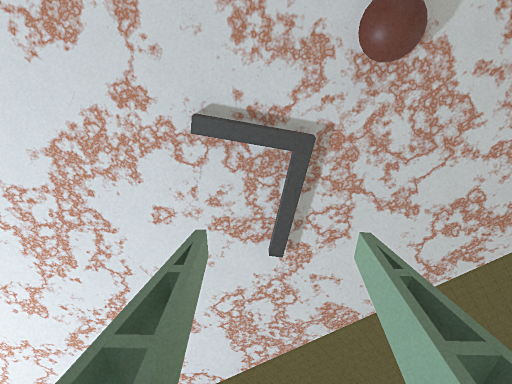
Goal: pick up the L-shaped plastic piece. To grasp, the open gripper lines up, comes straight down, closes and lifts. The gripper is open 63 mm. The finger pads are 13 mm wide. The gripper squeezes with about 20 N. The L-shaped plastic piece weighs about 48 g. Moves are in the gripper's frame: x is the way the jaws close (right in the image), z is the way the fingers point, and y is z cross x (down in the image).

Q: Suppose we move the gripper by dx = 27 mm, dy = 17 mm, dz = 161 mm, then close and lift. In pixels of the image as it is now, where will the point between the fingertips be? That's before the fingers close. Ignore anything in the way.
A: (296, 157)

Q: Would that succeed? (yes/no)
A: yes

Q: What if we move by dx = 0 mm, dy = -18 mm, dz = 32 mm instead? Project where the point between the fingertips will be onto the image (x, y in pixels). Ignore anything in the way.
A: (279, 174)

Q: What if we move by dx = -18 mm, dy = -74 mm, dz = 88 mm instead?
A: (247, 52)
